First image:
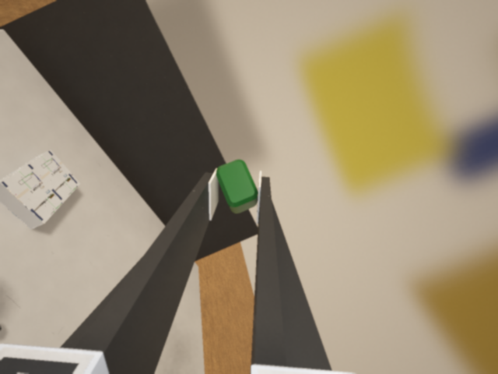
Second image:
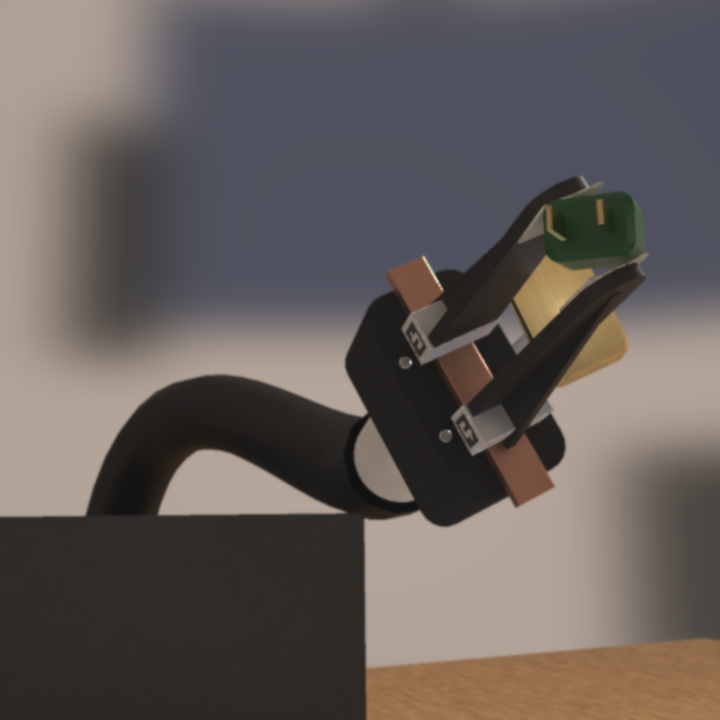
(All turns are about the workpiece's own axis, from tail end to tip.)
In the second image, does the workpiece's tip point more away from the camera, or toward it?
Toward

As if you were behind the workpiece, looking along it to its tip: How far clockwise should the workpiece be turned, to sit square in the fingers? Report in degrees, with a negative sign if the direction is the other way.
27.4

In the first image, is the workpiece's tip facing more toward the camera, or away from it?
Away

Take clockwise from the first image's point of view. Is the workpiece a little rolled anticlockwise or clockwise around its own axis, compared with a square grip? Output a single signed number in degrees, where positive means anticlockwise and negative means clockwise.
27.4
